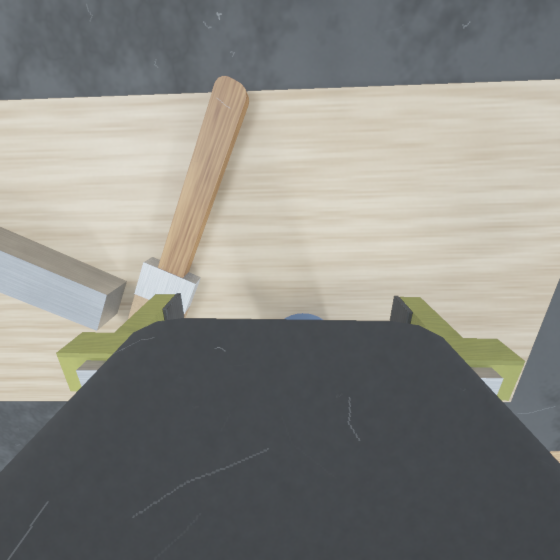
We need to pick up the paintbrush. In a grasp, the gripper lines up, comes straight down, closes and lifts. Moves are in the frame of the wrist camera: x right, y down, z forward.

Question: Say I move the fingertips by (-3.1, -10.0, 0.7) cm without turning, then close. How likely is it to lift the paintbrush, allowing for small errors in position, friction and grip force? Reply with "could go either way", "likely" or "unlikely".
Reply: could go either way

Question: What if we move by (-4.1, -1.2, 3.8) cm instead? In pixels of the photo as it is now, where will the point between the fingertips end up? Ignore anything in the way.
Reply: (223, 282)

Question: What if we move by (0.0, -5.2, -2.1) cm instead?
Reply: (287, 195)

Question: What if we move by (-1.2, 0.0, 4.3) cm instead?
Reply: (267, 300)

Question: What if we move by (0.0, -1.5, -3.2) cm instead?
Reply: (288, 276)

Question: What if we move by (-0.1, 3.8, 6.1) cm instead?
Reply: (283, 348)

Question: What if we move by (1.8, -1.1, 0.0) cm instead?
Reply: (320, 285)

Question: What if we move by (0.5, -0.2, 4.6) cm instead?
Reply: (292, 297)

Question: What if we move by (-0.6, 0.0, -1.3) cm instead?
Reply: (275, 308)
